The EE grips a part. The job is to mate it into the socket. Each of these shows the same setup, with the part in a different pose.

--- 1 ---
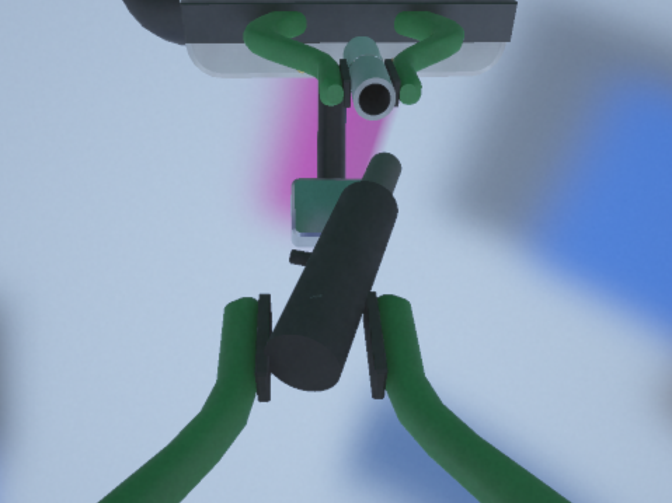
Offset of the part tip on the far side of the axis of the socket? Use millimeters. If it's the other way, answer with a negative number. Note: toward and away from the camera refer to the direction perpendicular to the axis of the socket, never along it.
5
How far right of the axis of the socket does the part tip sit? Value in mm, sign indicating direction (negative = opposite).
-2
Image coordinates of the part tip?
(385, 166)
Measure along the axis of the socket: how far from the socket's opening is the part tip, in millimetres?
26 mm

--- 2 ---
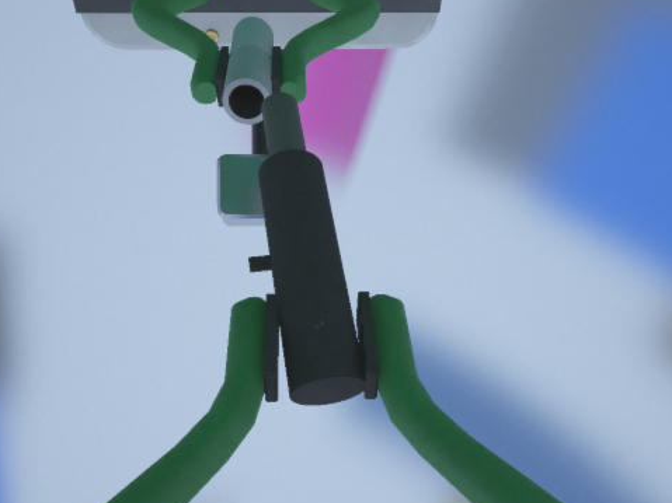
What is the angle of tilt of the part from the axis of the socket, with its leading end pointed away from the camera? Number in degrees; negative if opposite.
-17
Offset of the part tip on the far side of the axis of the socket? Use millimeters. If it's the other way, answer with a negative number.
-6
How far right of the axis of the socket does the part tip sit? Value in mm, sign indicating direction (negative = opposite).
7
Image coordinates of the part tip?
(279, 105)
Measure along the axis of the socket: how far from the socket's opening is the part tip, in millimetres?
12 mm

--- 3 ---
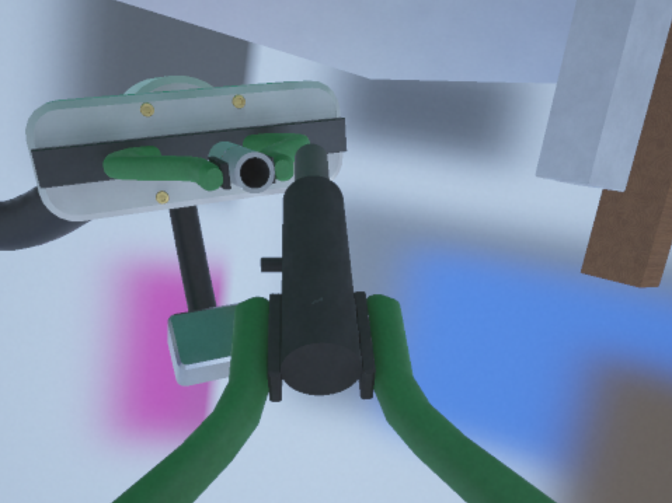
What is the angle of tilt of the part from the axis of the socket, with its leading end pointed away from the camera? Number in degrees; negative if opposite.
7
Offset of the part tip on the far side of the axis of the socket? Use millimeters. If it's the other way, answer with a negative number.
3
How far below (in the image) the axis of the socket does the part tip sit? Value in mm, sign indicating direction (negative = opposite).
-8
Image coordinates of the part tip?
(311, 157)
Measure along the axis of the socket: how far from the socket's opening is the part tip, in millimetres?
27 mm

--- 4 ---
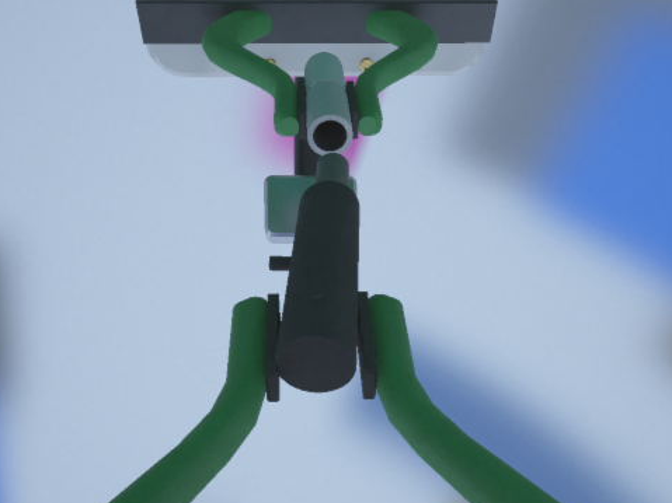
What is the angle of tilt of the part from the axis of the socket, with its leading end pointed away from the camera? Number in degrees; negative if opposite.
3
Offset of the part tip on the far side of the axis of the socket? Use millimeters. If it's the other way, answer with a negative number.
2
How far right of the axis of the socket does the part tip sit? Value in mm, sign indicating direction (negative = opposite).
0
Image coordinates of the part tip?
(333, 166)
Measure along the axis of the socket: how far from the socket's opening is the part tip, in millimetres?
10 mm

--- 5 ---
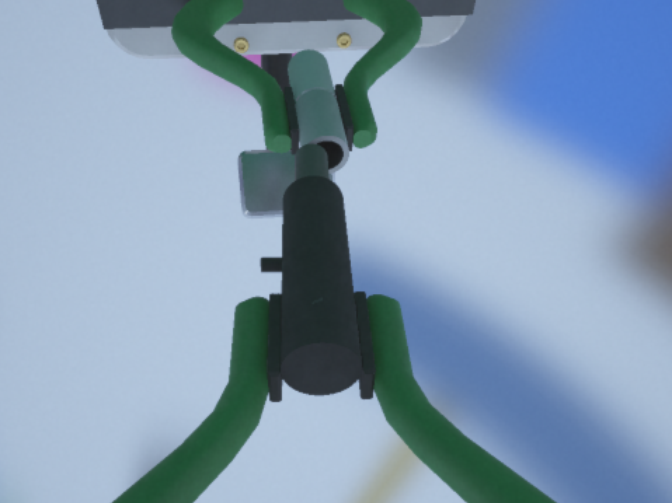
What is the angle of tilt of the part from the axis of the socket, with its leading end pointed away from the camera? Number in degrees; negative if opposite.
8
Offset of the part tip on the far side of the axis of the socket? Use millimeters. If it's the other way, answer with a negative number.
-2
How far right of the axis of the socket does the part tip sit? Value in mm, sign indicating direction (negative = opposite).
-3
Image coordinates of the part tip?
(311, 157)
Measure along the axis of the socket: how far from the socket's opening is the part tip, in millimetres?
2 mm

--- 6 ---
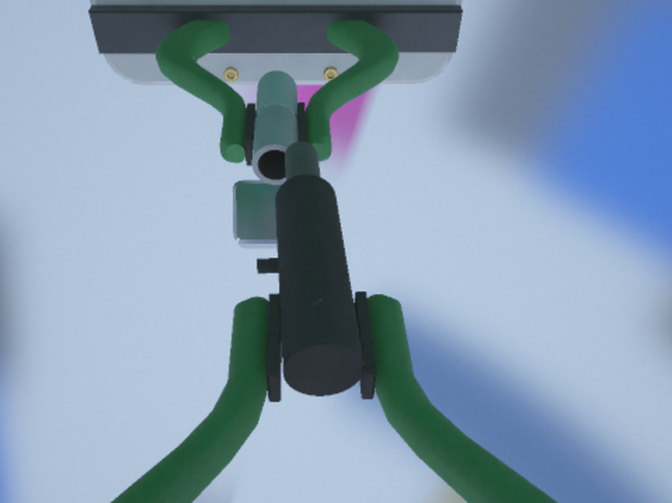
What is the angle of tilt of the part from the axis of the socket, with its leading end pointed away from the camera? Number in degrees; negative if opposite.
1
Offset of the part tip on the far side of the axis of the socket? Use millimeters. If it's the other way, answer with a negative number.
-4
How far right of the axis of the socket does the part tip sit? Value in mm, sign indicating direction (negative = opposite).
6
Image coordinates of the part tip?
(301, 155)
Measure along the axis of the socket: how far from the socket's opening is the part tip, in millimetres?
3 mm

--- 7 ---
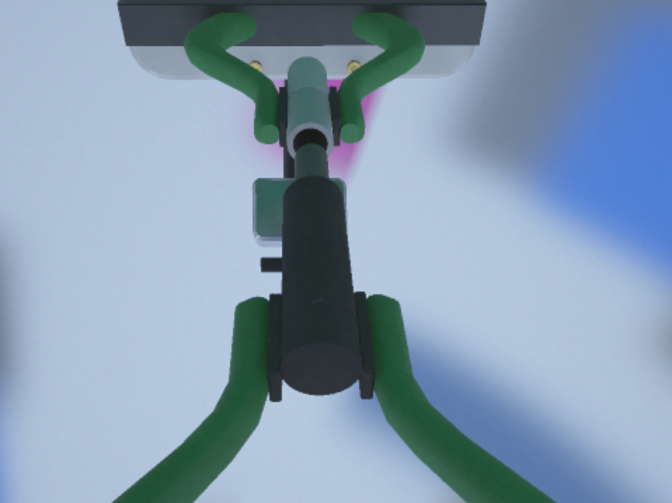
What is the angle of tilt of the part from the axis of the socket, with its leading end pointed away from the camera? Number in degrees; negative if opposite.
0
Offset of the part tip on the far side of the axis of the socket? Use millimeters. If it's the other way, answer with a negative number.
0
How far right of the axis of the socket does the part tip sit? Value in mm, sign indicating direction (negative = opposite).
0
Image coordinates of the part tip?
(311, 157)
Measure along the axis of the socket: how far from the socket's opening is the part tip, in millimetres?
6 mm
